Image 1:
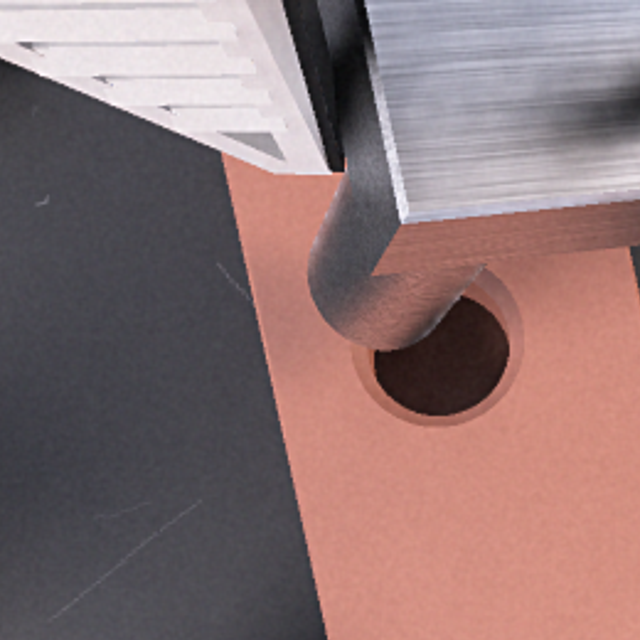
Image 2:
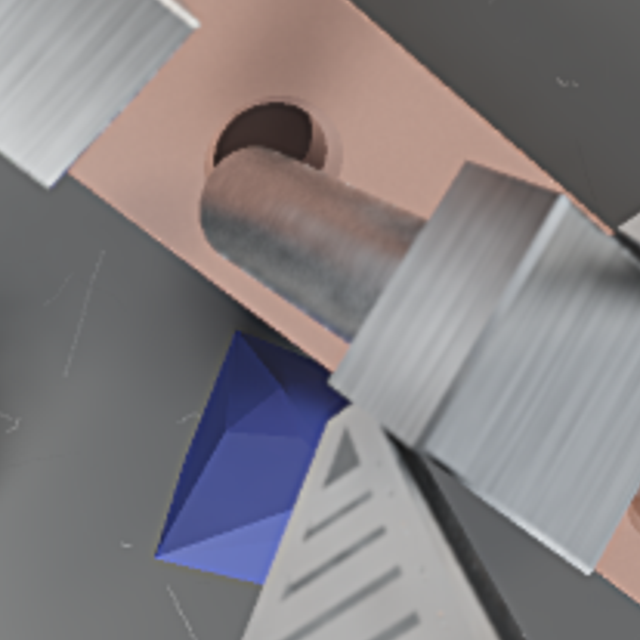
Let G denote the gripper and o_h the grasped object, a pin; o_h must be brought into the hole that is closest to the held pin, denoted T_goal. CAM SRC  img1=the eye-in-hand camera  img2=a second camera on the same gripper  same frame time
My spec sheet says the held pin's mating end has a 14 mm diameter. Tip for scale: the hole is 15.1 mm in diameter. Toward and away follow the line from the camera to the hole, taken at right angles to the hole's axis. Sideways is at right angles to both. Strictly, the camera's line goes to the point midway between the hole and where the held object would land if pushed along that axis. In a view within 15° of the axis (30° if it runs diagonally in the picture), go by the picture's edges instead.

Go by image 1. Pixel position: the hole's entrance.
(437, 340)
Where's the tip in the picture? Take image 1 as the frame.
(374, 285)
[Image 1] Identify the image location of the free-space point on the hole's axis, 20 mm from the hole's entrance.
(419, 270)
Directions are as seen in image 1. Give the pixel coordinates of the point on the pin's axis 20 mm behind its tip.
(422, 207)
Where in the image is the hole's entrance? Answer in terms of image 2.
(274, 161)
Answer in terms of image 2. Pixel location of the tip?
(242, 199)
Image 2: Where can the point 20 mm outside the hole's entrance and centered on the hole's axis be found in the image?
(329, 246)
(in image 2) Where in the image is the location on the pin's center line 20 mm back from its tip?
(345, 257)
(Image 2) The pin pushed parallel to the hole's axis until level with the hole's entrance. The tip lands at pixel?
(225, 169)
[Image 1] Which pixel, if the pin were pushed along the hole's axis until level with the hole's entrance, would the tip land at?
(384, 311)
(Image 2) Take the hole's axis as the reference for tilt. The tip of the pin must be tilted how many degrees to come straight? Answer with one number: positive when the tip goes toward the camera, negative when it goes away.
+2°
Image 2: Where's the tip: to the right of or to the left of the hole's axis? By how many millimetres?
left, 5.8 mm
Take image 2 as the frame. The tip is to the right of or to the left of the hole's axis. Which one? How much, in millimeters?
left, 5.8 mm
